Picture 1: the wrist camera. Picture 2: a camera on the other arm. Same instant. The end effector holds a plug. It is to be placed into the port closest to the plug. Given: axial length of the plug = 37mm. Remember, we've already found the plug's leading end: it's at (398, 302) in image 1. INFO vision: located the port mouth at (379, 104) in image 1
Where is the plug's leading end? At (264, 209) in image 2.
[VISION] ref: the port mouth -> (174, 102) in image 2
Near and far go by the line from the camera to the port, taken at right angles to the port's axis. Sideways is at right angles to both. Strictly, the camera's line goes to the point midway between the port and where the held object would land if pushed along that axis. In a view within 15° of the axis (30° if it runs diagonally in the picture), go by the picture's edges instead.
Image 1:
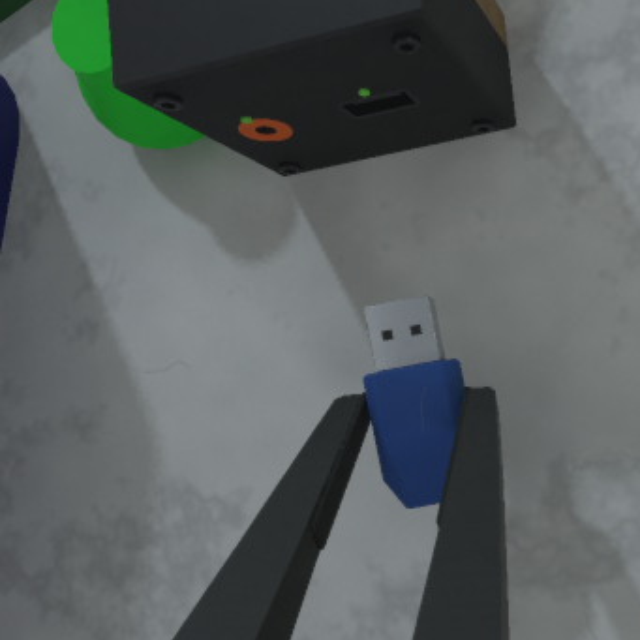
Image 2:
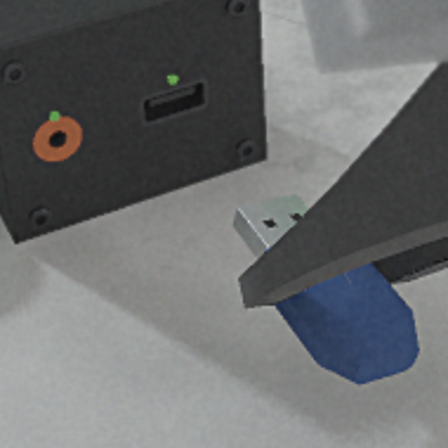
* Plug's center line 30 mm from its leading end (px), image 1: (430, 462)
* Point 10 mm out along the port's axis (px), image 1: (384, 155)
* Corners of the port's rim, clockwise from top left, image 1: (341, 105), (403, 90), (416, 103), (356, 116)
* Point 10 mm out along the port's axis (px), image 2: (196, 128)
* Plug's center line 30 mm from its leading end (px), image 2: (360, 331)
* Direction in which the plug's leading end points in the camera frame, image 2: [-0.43, -0.58, 0.69]
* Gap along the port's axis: 3.78 cm
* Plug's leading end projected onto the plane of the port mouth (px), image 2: (174, 102)
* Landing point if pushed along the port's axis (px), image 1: (379, 104)

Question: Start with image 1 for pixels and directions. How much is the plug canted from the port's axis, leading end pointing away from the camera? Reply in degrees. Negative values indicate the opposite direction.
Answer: -5

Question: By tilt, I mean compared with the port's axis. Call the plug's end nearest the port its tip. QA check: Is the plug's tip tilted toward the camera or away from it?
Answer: The tip is tilted 5° toward the camera.

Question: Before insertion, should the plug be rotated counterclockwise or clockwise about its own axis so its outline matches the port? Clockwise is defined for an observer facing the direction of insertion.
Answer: Counterclockwise

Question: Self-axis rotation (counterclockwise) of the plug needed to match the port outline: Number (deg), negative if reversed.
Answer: 11

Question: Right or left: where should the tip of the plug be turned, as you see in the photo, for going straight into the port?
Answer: right

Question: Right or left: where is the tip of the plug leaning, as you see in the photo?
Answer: left

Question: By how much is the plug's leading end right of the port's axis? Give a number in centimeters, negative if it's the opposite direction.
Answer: 0.00

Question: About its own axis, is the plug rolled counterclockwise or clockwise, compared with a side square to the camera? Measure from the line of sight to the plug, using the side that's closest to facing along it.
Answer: Counterclockwise
